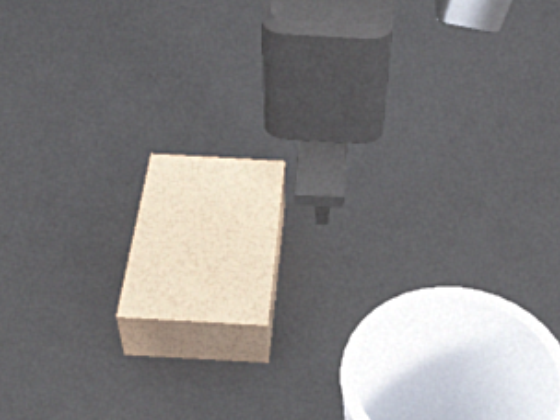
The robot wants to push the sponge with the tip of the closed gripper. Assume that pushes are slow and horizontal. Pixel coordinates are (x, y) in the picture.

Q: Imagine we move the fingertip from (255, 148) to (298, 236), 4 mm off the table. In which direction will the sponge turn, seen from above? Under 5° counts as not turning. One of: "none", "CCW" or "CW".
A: CW
